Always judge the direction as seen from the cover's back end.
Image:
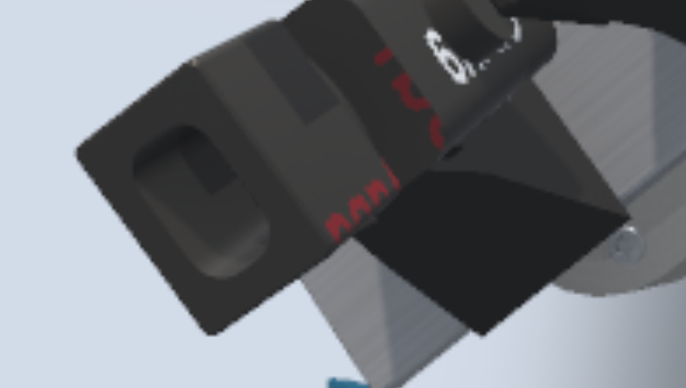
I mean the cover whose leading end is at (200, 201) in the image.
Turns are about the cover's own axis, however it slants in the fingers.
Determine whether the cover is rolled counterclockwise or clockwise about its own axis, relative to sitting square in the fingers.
counterclockwise
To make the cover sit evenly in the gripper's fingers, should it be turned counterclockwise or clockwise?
clockwise
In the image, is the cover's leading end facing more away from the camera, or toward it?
toward
